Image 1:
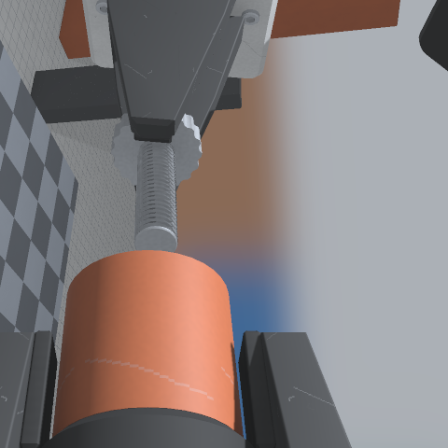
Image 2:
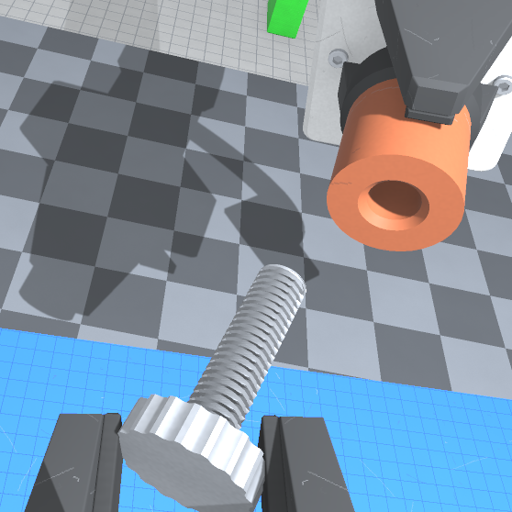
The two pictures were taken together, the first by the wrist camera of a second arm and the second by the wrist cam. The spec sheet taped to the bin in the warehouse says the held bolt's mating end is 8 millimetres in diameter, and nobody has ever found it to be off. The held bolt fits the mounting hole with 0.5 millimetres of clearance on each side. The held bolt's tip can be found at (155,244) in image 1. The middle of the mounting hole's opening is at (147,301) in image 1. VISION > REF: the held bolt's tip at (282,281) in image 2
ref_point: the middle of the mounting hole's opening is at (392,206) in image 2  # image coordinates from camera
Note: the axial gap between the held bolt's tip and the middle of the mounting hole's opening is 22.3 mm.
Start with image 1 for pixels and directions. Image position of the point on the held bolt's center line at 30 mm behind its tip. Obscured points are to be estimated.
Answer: (156,150)
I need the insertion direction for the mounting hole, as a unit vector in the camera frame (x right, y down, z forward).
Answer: [0.00, 0.70, -0.72]
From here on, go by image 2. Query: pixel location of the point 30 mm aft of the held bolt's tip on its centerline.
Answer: (196,448)
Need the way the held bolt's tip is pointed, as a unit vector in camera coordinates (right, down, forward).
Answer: [0.45, -0.69, 0.57]
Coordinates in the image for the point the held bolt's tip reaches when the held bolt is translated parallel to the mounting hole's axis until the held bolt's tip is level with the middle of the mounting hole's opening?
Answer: (311,183)
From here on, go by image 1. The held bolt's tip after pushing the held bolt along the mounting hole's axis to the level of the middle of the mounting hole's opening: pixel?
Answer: (157,356)
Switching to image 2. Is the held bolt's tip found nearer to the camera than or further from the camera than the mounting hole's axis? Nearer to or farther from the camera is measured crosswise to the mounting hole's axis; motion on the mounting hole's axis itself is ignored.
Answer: nearer
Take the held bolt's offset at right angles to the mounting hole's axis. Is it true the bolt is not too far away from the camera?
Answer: Yes
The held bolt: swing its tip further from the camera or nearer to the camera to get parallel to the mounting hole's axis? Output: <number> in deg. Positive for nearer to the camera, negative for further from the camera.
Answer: 1
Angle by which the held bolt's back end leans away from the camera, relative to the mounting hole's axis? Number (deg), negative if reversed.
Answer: -1
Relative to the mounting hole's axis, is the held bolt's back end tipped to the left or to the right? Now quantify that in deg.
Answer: left, 9 degrees
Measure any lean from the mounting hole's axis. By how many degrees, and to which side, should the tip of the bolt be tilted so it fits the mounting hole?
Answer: 9° to the left
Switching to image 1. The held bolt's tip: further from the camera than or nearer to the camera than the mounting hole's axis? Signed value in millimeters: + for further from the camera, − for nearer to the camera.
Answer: 14.2
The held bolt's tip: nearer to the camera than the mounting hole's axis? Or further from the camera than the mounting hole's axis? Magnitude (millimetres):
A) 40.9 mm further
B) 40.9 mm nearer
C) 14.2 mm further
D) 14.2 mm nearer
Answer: C
